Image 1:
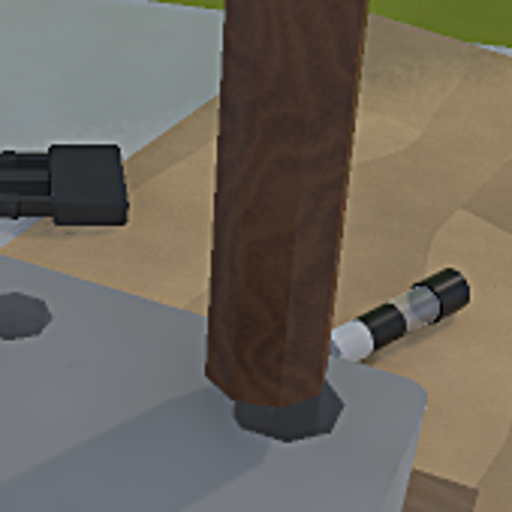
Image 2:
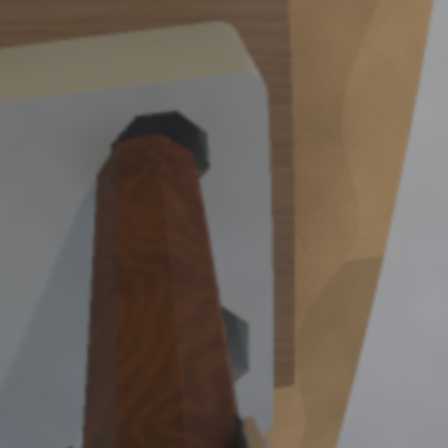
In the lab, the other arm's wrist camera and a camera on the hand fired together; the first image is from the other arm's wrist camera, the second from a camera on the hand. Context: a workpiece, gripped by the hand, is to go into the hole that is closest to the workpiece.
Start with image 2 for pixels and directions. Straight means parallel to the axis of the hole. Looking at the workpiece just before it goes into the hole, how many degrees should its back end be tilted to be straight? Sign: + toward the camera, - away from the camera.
-5°

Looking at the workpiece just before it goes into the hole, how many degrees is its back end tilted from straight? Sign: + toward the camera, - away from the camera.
+5°

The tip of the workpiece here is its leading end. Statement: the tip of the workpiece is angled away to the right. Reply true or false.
true

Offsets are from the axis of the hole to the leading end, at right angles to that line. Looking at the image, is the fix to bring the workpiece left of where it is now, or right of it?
The fix is to bring it right.

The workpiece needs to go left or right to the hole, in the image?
Right

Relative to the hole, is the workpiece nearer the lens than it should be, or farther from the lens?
Farther
